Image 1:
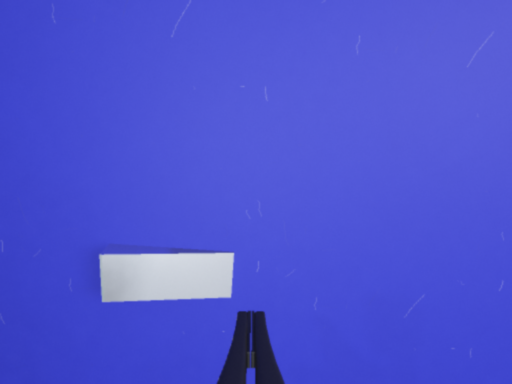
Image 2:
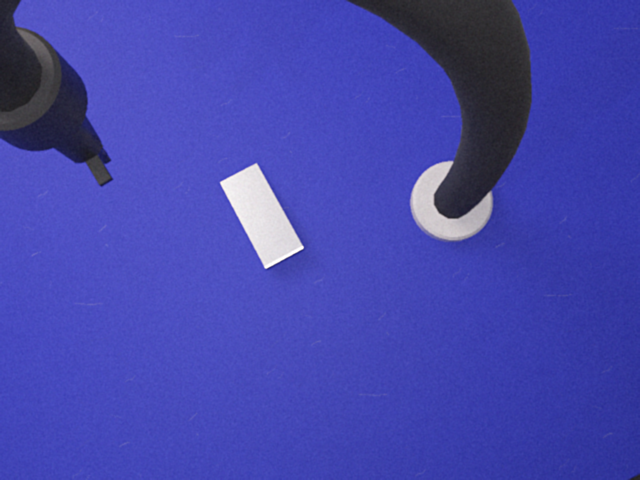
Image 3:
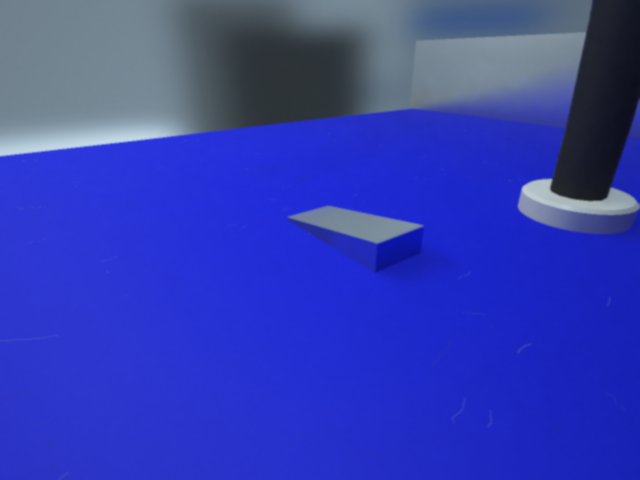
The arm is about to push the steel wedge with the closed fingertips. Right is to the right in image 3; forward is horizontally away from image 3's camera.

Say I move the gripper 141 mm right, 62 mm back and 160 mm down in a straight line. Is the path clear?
Yes
